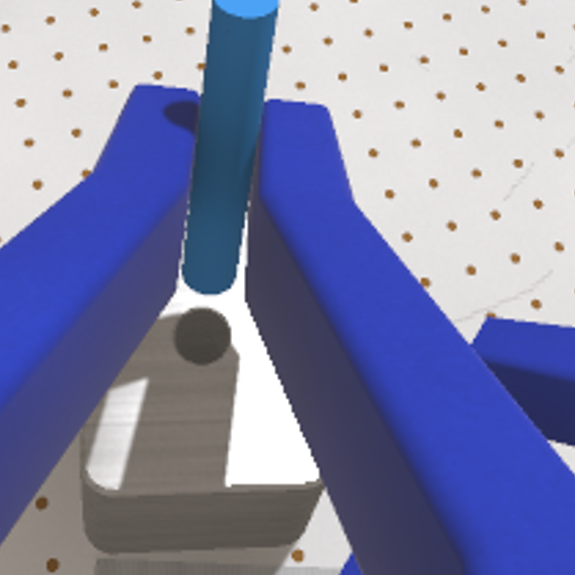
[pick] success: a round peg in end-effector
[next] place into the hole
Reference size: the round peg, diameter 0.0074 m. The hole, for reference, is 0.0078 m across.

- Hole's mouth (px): (202, 335)
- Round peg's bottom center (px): (209, 272)
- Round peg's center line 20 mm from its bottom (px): (223, 170)
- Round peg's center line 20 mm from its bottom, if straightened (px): (219, 200)

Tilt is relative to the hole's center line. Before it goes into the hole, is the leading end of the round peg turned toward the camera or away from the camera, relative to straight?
toward

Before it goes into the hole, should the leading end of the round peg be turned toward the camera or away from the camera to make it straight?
away

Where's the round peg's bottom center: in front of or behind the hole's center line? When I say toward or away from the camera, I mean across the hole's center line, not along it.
Behind

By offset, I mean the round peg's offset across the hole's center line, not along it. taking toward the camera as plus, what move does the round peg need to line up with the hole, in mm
+3 mm
